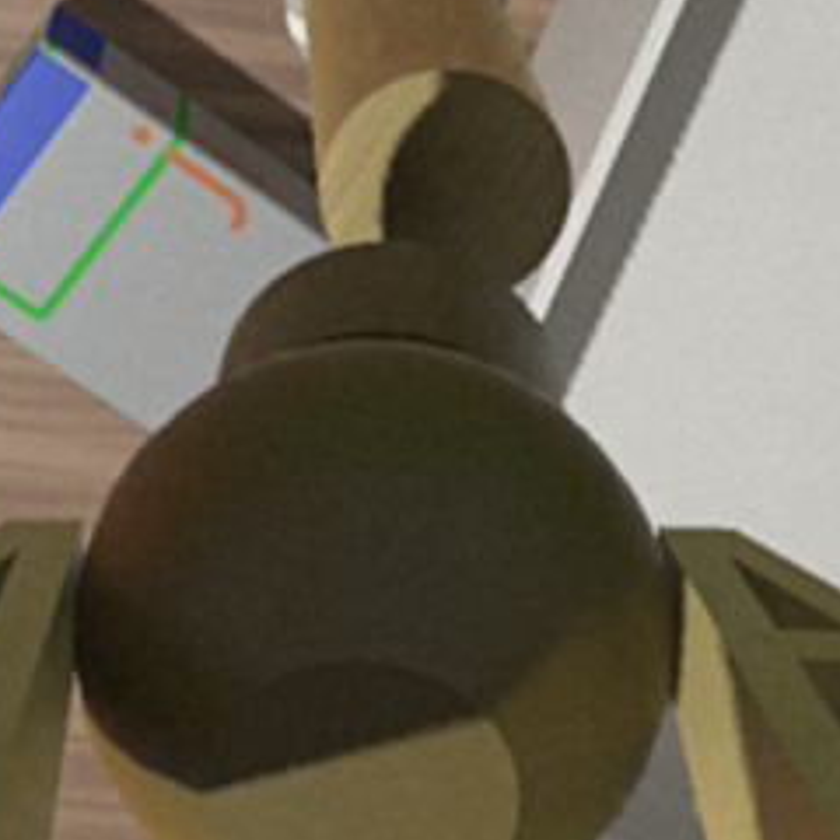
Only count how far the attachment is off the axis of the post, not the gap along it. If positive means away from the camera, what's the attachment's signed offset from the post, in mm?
+6 mm

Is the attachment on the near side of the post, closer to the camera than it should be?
No

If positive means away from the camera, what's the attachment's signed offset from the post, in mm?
+6 mm

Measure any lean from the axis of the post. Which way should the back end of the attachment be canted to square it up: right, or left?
It should be canted right.

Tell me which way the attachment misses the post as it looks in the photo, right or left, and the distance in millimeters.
Left, 7 millimeters
